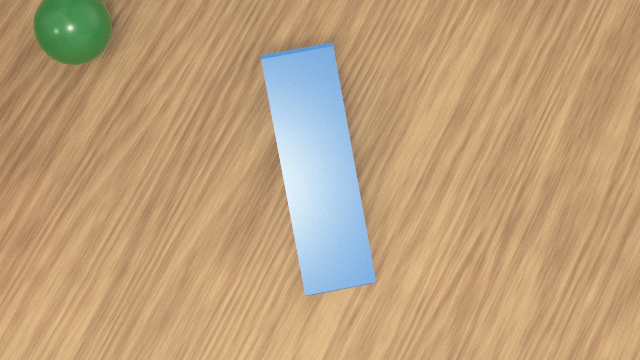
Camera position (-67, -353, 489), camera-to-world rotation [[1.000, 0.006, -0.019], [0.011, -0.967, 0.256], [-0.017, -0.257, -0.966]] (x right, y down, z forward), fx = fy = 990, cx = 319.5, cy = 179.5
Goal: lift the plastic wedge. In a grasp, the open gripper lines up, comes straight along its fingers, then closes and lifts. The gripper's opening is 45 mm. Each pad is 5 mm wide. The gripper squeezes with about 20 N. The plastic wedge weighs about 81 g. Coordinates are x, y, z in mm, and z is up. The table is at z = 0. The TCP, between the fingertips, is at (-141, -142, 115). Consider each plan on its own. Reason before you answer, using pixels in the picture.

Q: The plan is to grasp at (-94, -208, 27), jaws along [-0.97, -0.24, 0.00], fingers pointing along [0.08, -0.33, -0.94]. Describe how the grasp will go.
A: Open fingertips: (240, 146) and (330, 125)
Their height above the table: 27 mm
Way in: a finger hits the plastic wedge at (332, 118).
Answer: A finger hits the plastic wedge on the way in.

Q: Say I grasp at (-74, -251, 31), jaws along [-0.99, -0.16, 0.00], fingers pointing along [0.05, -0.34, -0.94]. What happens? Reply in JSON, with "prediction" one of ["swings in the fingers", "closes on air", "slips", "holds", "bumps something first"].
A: Open fingertips: (276, 226) and (370, 212)
Their height above the table: 31 mm
Way in: clear.
Between the pads: nothing. They close 20 mm short of it.
Answer: {"prediction": "closes on air"}
